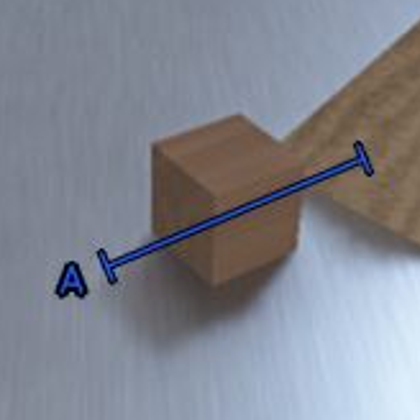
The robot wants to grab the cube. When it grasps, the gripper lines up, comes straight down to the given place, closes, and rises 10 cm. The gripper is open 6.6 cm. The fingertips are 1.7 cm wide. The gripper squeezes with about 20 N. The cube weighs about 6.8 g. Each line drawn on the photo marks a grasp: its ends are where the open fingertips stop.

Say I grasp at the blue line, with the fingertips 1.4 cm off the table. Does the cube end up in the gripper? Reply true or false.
true
